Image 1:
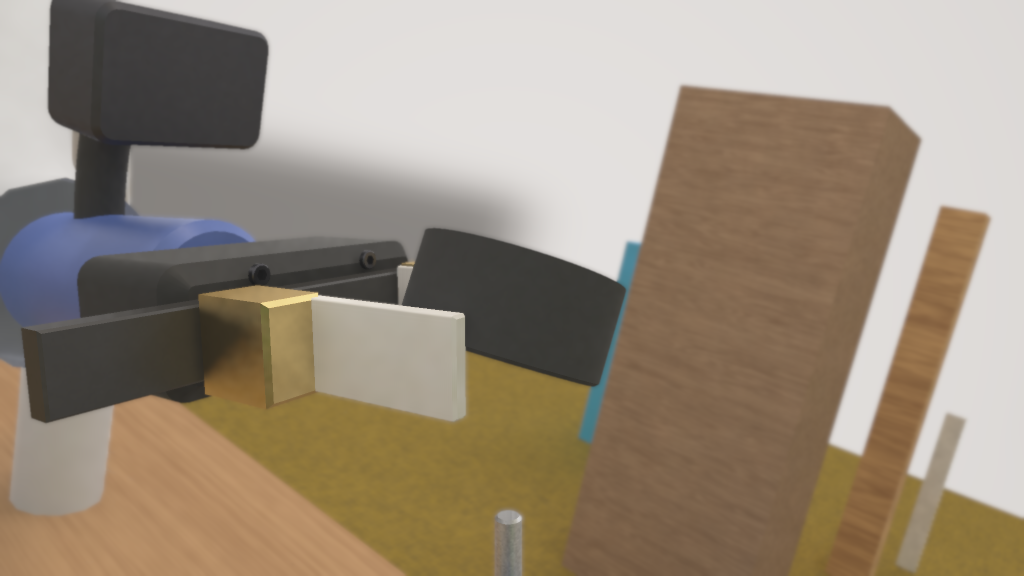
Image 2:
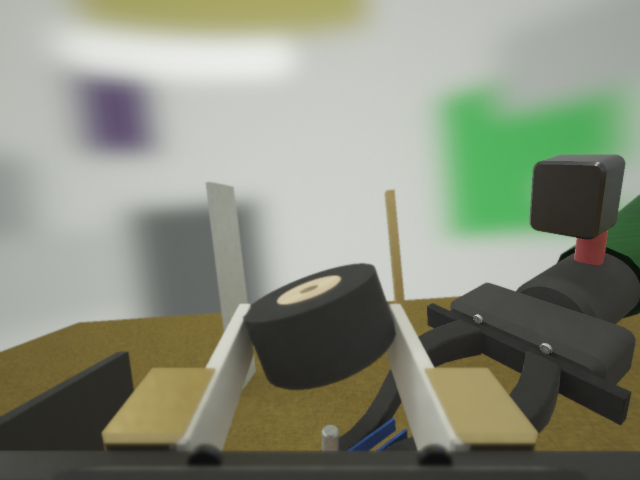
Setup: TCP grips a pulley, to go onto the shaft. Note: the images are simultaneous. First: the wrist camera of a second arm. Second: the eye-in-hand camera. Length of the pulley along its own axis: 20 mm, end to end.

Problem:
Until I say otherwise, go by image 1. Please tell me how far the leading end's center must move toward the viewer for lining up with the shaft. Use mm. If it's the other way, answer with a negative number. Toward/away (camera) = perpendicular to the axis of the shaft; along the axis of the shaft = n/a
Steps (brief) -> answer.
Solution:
Image 1: leading end at (496, 357), shaft at (508, 515)
Image 2: leading end at (331, 348), shaft at (330, 430)
Let g be the gap along the axis, d the offset away from image 1's camera, and s the offset to the right in image 1
s ≈ -2.4 mm
In image 1 it looks 30.0 mm out along the axis: 0.89 g + 0.45 d = 30.0
In image 2 it looks -0.1 mm across the axis (right is positive): -0.82 d - 0.57 s = -0.1
Solving: g = 32.8 mm, d = 1.8 mm
Answer: 1.8

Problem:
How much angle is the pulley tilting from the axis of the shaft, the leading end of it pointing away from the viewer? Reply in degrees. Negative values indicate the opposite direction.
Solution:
-13

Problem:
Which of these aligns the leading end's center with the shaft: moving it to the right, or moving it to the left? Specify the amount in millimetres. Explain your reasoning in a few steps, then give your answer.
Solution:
Leading end at (496, 357), shaft at (508, 515)
Gap along the axis ≈ 32.7 mm
Pushed straight on, it lands at (496, 511)
Its miss has a component of 11.5 px to the left
Scale that way ≈ 4.87 px/mm
Offset = 11.5 / 4.87 = 2.4 mm
Answer: Right, 2.4 mm

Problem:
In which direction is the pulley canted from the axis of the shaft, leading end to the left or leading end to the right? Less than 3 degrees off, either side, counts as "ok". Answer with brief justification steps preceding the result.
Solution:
Leading end at (496, 357)
10 mm back along its center line: (510, 309)
If it were straight, that would be at (496, 307)
The difference has a component of 14.6 px to the right
At about 5.04 px/mm, that's 14.6 / 5.04 = 2.9 mm
Its rear end leans asin(2.9 / 10) = 17° that way, so its leading end points to the left
Answer: Left
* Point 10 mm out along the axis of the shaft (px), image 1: (508, 468)
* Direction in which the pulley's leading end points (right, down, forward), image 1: [-0.29, 0.96, -0.07]
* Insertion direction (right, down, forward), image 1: [0.00, 0.99, 0.16]
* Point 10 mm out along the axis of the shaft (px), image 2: (330, 404)
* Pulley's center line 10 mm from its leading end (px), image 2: (320, 319)
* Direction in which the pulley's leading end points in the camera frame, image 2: [0.34, 0.94, 0.11]
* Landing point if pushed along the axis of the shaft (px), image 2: (330, 436)
